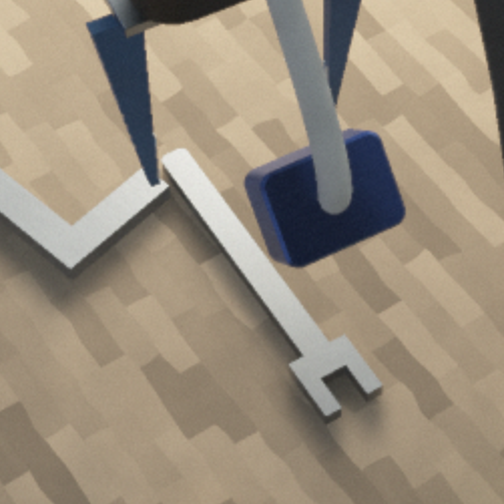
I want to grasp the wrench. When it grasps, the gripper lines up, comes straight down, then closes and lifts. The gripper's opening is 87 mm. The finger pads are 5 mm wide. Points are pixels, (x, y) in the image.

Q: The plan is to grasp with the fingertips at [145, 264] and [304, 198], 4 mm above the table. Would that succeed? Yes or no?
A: Yes
